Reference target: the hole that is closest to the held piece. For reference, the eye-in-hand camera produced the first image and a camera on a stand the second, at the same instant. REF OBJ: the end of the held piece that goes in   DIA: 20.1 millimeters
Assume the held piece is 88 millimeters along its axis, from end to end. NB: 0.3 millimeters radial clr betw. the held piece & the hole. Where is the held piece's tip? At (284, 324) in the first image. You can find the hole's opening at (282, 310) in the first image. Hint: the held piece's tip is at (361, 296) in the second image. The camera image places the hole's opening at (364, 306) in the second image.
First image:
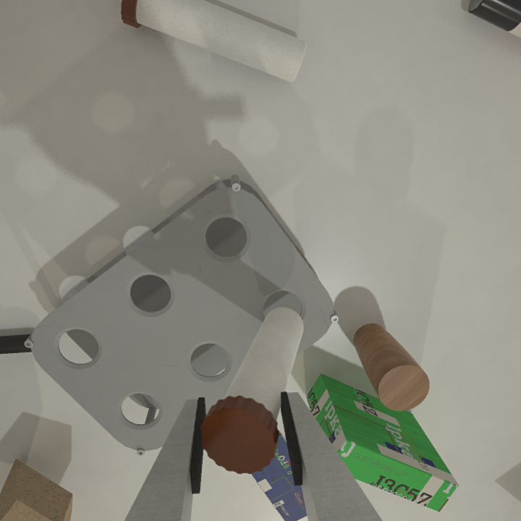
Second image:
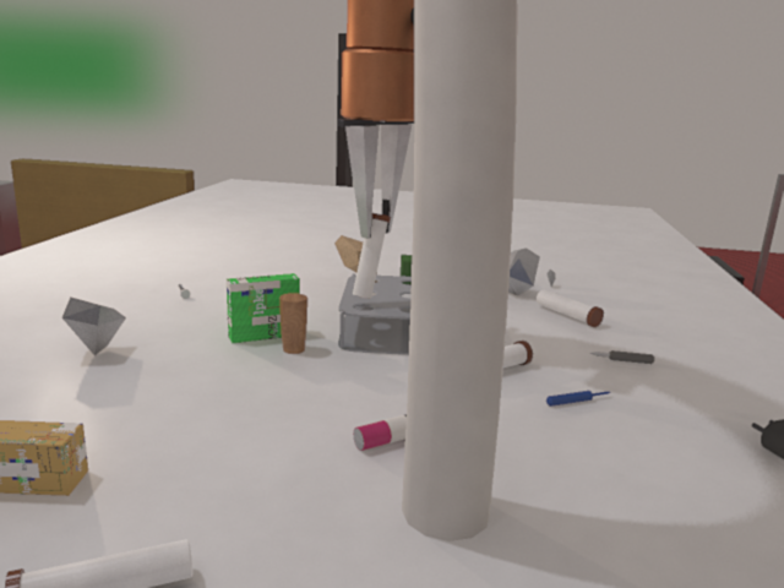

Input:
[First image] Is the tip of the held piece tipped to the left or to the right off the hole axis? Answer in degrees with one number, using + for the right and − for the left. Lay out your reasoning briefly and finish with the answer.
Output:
Tip at (284, 324)
50 mm back along its center line: (262, 377)
If it were straight, that would be at (299, 378)
The difference has a component of 35.1 px to the left
At about 2.52 px/mm, that's 35.1 / 2.52 = 13.9 mm
Its rear end leans asin(13.9 / 50) = 16° that way, so its tip points to the right
Final answer: +16
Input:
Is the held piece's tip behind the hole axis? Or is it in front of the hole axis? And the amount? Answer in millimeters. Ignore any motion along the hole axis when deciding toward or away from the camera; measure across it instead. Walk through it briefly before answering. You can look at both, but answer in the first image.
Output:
The first image: tip at (284, 324), hole at (282, 310)
The second image: tip at (361, 296), hole at (364, 306)
Let g be the gap along the axis, d the offset away from the first image's camera, and s the offset to the right in the first image
s ≈ -1.5 mm
In the first image it looks 7.3 mm out along the axis: 0.4 g + 0.91 d + 0.01 s = 7.3
In the second image it looks 10.4 mm out along the axis: 0.94 g + 0.13 d - 0.3 s = 10.4
Solving: g = 10.1 mm, d = 3.6 mm
Final answer: Behind, 3.6 mm
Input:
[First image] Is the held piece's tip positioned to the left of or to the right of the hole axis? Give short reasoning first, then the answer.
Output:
Tip at (284, 324), hole at (282, 310)
Gap along the axis ≈ 10.0 mm
Pushed straight in, it lands at (281, 316)
Its miss has a component of 2.9 px to the left
Scale that way ≈ 1.9 px/mm
Offset = 2.9 / 1.9 = 1.5 mm
Final answer: Left
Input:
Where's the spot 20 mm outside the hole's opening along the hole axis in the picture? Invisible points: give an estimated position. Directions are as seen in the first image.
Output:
(287, 326)
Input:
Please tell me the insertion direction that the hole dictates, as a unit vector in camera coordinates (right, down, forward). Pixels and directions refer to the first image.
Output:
[-0.07, -0.28, 0.96]
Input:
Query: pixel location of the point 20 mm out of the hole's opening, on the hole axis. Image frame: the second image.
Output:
(364, 288)
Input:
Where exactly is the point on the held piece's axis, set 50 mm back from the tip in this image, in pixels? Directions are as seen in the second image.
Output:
(371, 250)
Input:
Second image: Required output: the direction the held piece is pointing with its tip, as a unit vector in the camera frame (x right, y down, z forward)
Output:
[-0.21, 0.97, 0.07]
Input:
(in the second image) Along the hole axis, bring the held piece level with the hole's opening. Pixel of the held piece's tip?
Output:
(361, 305)
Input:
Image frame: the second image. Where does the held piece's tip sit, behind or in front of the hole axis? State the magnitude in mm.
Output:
Behind, 2.8 mm
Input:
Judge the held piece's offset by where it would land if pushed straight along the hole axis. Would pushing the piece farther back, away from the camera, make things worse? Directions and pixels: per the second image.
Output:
Yes
